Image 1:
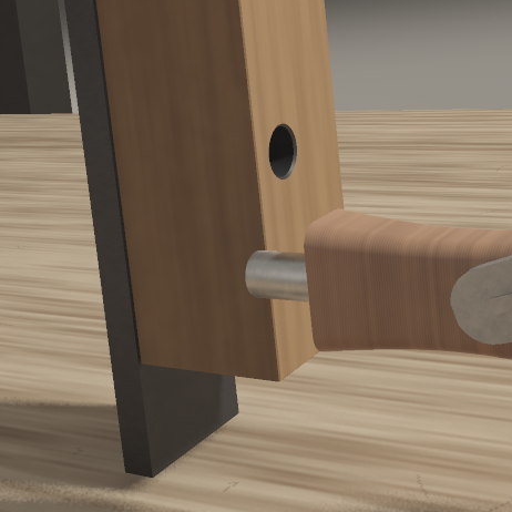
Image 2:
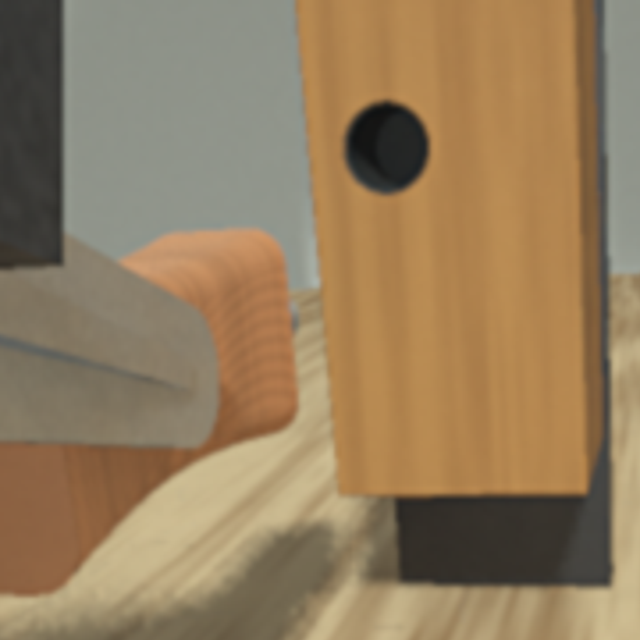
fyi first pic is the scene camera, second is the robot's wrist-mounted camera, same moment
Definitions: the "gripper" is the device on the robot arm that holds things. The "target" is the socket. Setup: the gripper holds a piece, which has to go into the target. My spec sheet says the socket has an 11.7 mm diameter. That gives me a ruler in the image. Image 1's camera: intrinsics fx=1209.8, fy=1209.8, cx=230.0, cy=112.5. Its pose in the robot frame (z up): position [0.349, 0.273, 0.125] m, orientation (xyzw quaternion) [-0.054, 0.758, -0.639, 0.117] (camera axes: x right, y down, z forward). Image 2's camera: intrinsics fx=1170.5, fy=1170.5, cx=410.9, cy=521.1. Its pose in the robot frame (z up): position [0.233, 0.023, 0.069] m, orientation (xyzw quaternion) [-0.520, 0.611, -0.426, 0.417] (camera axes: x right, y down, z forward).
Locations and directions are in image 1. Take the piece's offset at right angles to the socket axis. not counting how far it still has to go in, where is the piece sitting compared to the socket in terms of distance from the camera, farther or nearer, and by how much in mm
nearer, 12.4 mm

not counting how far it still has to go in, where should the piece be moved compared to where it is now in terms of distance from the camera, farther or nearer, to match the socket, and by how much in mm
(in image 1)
farther, 12.4 mm

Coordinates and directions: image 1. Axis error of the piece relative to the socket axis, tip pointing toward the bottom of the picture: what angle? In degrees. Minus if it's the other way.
0

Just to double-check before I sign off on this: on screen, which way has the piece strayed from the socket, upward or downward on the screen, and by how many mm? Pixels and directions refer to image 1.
Downward, 27.4 mm

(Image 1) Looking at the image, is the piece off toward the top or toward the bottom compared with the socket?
It's off toward the bottom of the image.
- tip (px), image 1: (257, 273)
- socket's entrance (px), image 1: (283, 151)
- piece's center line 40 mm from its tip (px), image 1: (428, 286)
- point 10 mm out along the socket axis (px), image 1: (321, 152)
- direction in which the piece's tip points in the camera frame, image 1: [-0.84, 0.01, 0.54]
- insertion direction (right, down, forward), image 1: [-0.84, 0.01, 0.54]
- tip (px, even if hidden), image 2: (267, 317)
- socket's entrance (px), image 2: (386, 148)
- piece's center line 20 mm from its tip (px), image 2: (217, 338)
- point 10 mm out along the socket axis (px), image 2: (368, 148)
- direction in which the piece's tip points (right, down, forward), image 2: [0.21, -0.30, 0.93]
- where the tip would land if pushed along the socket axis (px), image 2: (271, 316)
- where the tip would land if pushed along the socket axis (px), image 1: (249, 273)
